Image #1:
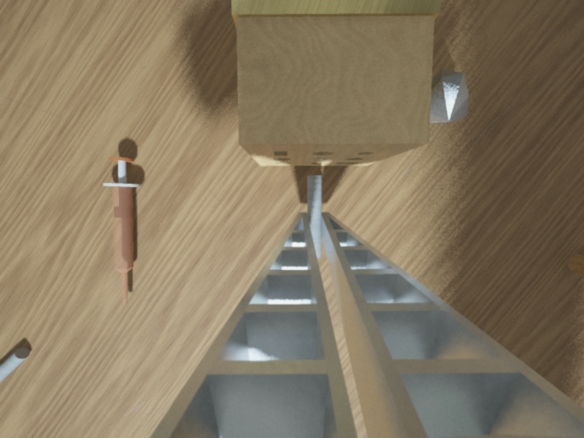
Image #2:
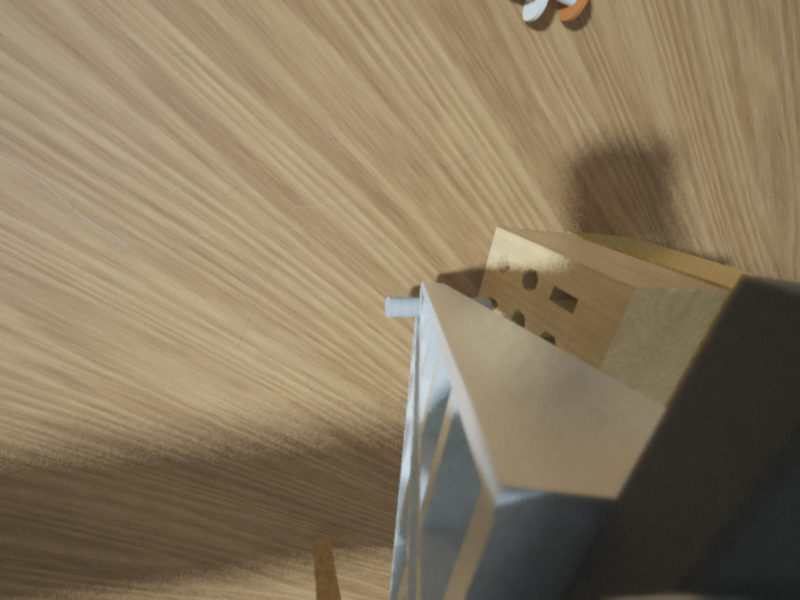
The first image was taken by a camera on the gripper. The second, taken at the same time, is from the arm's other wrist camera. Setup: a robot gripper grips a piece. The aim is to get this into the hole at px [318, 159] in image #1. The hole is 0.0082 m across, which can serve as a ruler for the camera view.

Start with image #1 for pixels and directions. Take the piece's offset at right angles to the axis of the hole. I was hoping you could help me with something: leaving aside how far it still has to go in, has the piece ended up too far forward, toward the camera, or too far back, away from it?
back
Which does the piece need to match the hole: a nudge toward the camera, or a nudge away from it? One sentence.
It needs a nudge toward the camera.
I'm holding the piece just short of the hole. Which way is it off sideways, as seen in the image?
Left.
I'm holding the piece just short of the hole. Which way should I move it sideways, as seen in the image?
Right.
